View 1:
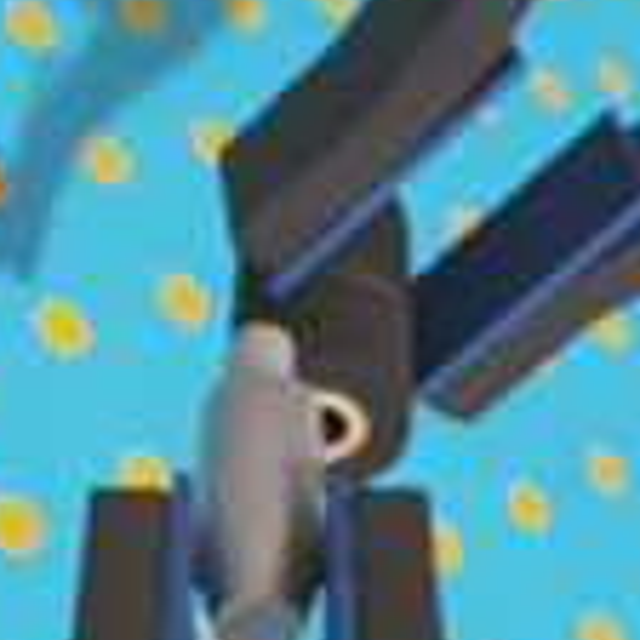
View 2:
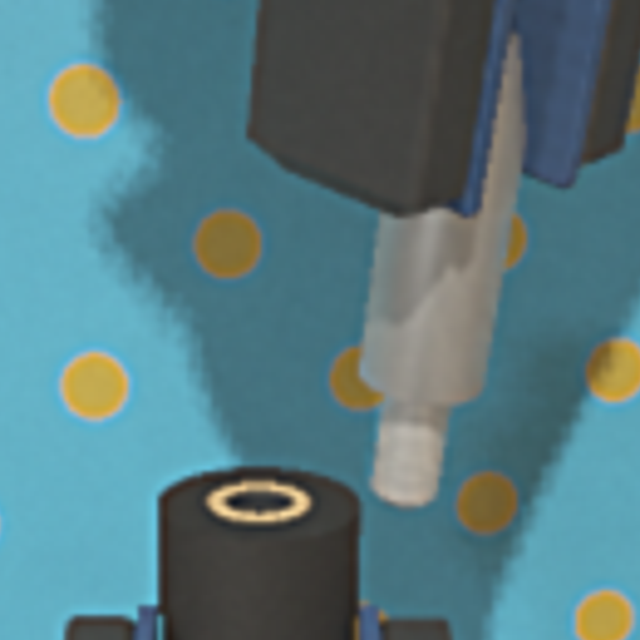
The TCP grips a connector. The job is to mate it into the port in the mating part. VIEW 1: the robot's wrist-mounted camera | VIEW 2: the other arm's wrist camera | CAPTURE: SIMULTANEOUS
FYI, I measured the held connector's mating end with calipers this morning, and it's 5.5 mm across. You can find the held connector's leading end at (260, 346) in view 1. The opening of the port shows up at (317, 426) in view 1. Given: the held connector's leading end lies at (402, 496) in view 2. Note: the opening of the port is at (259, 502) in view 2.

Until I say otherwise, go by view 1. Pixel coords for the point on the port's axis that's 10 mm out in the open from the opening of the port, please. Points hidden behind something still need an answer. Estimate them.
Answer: (315, 504)
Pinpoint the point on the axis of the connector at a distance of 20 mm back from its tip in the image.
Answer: (259, 482)
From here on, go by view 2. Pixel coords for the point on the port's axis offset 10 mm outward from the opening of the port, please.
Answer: (259, 390)
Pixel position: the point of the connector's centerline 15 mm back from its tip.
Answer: (428, 330)
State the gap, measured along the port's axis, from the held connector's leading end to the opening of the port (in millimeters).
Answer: 2
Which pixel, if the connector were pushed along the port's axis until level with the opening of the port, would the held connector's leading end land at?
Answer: (401, 522)
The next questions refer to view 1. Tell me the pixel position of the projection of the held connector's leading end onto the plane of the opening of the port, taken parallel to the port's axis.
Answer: (261, 329)
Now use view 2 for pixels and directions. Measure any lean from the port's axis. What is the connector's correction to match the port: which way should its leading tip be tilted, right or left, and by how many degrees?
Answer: Right, 5 degrees
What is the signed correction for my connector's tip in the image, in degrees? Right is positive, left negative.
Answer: 5°
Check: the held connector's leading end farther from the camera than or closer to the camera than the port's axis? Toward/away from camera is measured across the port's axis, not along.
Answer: closer
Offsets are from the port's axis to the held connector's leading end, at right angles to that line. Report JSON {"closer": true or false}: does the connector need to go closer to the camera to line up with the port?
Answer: {"closer": false}
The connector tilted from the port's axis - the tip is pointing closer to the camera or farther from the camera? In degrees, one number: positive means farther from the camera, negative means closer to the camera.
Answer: +8
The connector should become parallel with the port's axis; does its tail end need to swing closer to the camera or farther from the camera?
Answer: farther
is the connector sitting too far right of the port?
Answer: yes
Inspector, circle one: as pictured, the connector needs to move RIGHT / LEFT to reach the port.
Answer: Left
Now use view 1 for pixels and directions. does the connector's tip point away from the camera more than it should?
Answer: yes
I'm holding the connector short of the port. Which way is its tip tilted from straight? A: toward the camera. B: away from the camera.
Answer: B
